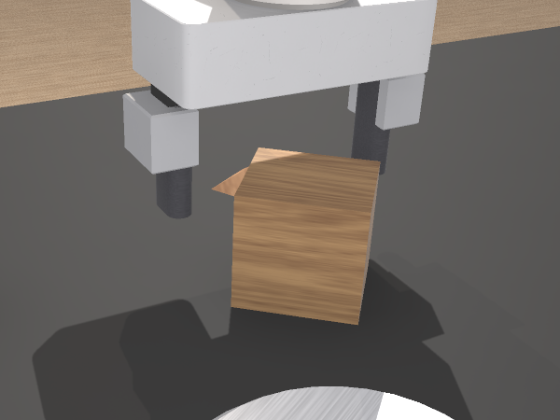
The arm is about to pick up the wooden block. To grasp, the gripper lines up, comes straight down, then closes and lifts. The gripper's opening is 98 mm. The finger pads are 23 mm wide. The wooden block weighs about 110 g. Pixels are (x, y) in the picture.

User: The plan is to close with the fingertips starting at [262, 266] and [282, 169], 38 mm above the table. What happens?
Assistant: It's held firmly, and lifts cleanly.
